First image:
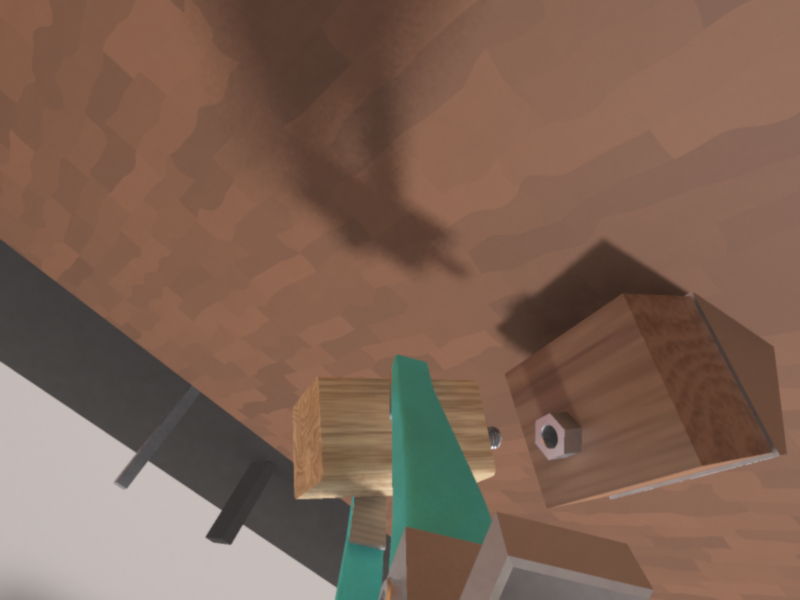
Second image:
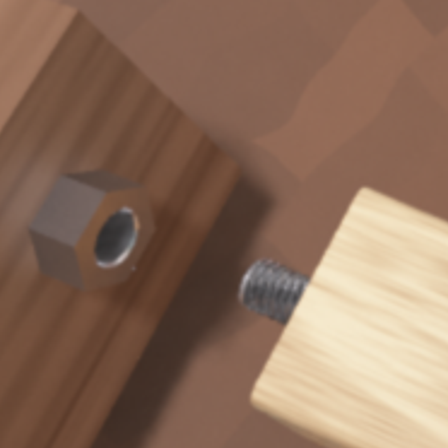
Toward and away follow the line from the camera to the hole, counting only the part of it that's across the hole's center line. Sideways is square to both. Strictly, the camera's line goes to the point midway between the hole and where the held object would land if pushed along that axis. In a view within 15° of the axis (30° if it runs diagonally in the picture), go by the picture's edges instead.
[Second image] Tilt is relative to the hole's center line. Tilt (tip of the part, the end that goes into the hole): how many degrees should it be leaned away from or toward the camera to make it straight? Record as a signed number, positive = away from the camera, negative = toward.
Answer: 5°
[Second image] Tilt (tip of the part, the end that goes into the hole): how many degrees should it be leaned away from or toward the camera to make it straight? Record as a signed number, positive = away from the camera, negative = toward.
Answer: 5°
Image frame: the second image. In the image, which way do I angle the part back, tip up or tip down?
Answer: Tip down
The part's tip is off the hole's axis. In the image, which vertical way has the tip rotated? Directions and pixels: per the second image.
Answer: Up
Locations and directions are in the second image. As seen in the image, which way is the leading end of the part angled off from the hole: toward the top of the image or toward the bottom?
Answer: top
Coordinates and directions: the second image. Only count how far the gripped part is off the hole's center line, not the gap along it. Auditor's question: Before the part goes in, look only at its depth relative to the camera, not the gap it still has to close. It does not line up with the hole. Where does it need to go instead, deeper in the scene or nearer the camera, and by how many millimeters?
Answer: Nearer the camera, 2.7 mm
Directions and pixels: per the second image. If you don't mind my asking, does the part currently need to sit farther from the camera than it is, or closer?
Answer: closer
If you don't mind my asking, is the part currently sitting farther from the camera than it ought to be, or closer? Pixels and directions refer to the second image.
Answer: farther
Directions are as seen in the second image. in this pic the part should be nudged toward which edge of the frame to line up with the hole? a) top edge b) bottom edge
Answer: b
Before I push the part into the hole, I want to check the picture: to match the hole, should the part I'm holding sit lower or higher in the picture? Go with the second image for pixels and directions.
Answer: lower
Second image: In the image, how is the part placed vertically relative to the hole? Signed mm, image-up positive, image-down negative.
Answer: +1.5 mm
